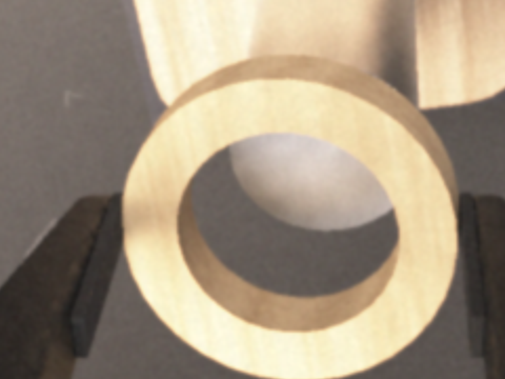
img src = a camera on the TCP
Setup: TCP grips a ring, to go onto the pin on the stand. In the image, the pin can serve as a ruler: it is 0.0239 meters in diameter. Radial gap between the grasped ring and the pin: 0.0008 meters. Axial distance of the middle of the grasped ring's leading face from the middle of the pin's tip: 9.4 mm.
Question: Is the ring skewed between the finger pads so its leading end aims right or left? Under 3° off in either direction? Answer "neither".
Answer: Right

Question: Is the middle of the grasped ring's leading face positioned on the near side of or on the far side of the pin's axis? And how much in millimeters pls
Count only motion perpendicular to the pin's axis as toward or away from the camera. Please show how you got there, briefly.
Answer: Leading end at [297, 203], pin at [325, 149]
Gap along the axis ≈ 9.4 mm
Pushed straight on, it lands at [302, 160]
Its miss has a component of 13.7 px to the far side
Scale that way ≈ 6.97 px/mm
Offset = 13.7 / 6.97 = 2.0 mm
Answer: 2.0 mm to the far side

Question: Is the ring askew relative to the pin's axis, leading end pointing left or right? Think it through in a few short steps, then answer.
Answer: Leading end at [297, 203]
10 mm back along its center line: [283, 247]
If it were straight, that would be at [292, 253]
The difference has a component of 9.2 px left
At about 9.02 px/mm, that's 9.2 / 9.02 = 1.0 mm
Its tail end leans asin(1.0 / 10) = 6° that way, so its leading end points right
Answer: Right

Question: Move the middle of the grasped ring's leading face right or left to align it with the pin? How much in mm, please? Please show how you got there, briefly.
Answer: Leading end at [297, 203], pin at [325, 149]
Gap along the axis ≈ 9.4 mm
Pushed straight on, it lands at [302, 160]
Its miss has a component of 22.7 px left
Scale that way ≈ 8.07 px/mm
Offset = 22.7 / 8.07 = 2.8 mm
Answer: 2.8 mm right

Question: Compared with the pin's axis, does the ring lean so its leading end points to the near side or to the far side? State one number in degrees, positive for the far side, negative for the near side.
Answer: 4

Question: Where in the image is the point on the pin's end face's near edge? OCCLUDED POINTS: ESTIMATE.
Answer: [333, 63]

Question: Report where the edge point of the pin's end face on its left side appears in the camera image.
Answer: [229, 141]

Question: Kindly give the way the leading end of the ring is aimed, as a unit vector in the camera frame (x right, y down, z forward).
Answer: [0.09, -0.30, 0.95]
